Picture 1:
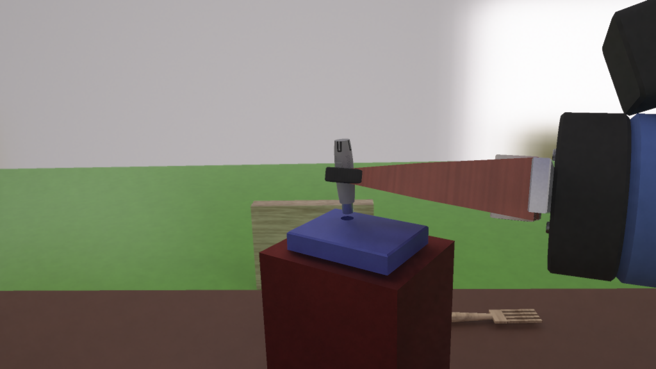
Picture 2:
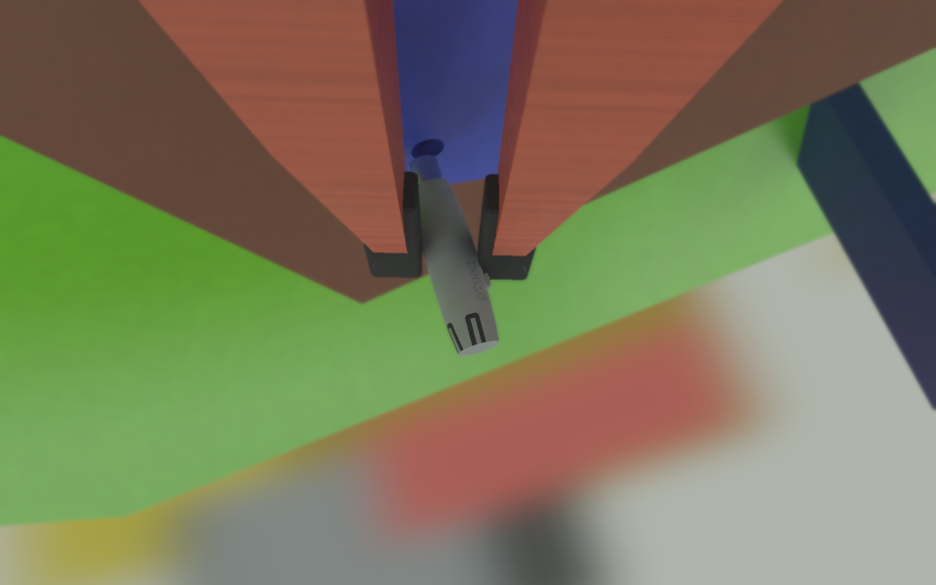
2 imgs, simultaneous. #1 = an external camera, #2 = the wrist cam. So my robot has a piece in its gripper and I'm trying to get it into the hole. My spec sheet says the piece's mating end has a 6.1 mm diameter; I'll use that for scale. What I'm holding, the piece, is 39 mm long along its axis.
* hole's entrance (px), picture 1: (347, 218)
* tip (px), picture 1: (348, 212)
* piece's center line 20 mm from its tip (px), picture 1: (345, 176)
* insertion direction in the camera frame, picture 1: [0.03, 0.96, 0.27]
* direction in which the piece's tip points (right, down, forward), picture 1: [0.09, 0.97, 0.23]
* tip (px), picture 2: (422, 162)
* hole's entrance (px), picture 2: (427, 149)
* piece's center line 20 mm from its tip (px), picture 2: (449, 253)
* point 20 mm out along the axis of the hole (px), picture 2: (456, 235)
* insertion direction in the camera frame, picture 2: [-0.30, -0.89, 0.34]
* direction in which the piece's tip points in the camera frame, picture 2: [-0.28, -0.92, 0.28]
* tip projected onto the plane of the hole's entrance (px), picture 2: (419, 152)
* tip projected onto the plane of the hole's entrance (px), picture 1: (348, 217)

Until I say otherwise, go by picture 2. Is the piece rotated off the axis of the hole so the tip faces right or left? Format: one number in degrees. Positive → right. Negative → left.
1

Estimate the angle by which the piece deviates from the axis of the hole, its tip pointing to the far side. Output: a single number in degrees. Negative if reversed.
-4

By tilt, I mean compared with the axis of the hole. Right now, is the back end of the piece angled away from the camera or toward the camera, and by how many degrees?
Away from the camera, 4 degrees

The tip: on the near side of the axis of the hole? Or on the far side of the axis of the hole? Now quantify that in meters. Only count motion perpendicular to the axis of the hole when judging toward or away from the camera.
0.000 m

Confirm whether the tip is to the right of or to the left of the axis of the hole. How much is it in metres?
0.002 m left

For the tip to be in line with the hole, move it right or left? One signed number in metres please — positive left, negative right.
-0.002

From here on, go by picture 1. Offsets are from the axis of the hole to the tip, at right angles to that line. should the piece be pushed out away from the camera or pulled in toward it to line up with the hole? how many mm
pulled in toward the camera, 2 mm
